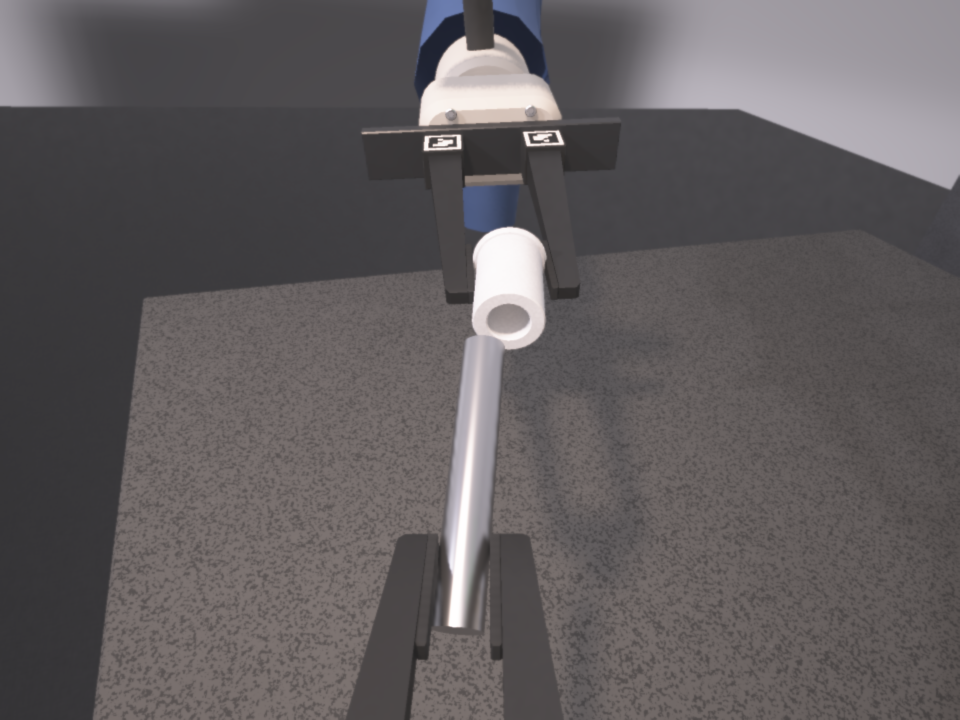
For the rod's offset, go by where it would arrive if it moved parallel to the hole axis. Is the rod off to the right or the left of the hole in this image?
The left
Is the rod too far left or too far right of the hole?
left
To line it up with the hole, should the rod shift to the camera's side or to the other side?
the camera's side
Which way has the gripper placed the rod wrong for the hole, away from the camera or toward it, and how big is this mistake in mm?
Away from the camera, 4.9 mm.
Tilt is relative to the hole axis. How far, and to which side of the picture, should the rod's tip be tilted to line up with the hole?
2.1° to the left
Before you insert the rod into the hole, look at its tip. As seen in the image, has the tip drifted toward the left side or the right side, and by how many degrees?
The right side, 2.1 degrees
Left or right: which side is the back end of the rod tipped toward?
Left
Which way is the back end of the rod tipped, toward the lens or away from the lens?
Away from the lens
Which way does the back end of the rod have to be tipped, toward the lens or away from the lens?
Toward the lens
